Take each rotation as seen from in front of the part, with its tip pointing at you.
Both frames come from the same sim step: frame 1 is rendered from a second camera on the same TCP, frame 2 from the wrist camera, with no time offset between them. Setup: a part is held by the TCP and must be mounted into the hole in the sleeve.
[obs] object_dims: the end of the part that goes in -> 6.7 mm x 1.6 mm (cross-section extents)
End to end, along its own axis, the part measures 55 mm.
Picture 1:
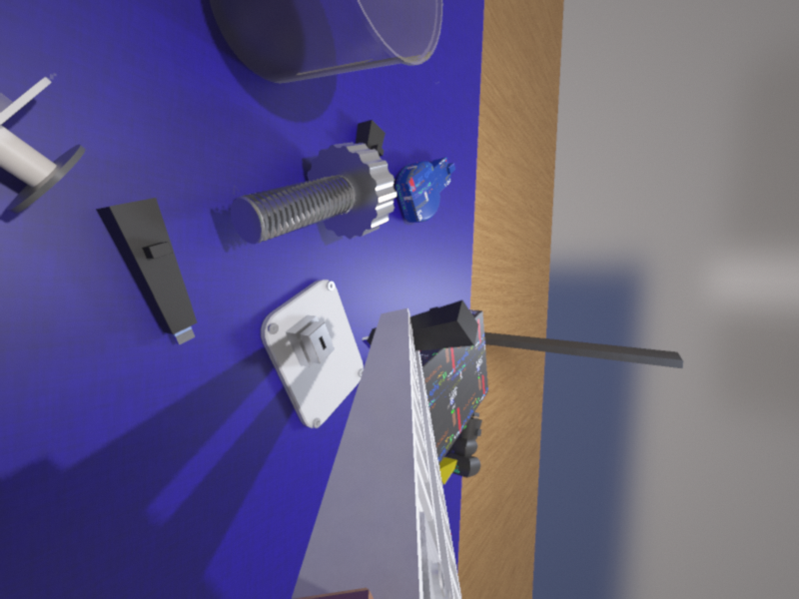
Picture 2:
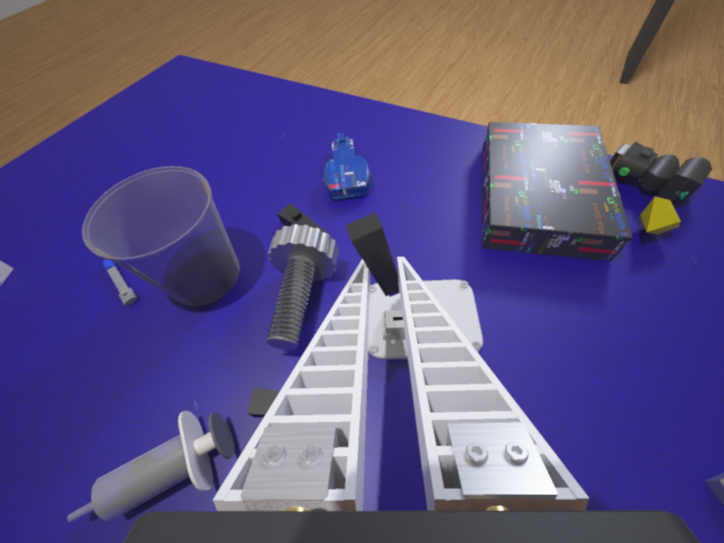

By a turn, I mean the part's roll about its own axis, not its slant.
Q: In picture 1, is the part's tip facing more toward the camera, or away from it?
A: Away
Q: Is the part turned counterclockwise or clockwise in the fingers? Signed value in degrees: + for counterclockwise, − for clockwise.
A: -14
